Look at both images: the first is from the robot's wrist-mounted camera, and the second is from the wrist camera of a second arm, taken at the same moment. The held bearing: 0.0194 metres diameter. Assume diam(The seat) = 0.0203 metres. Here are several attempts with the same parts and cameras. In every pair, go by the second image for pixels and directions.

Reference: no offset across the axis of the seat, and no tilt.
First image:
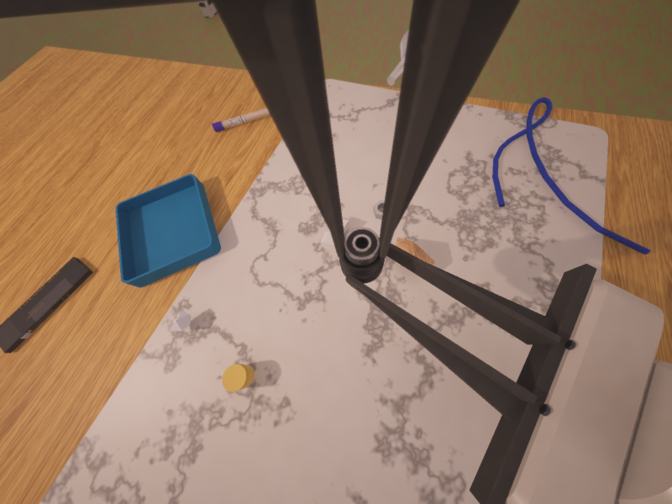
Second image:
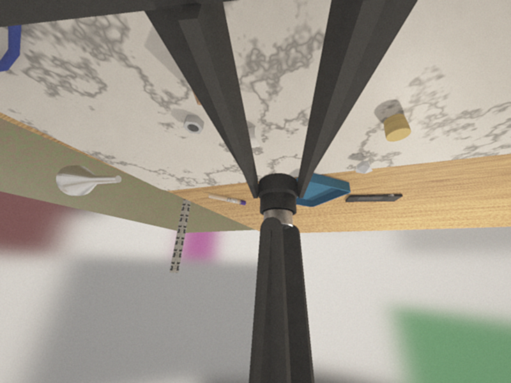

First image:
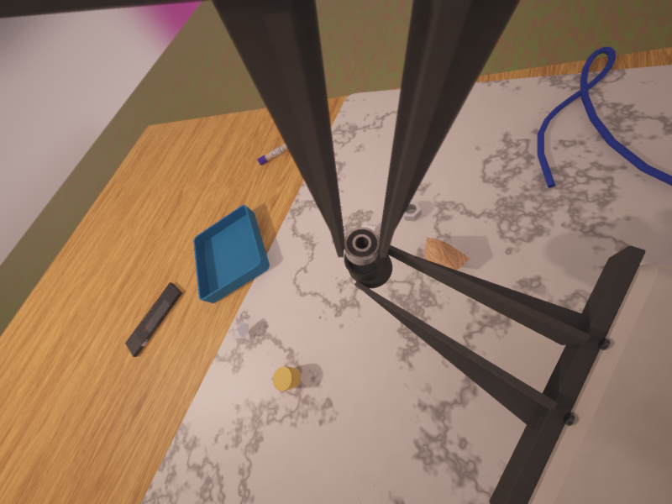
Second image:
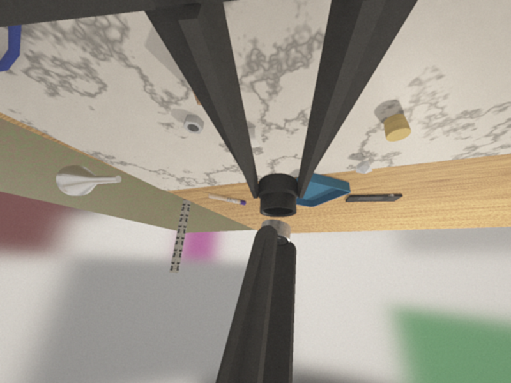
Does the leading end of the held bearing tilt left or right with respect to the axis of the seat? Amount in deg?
8.2° right
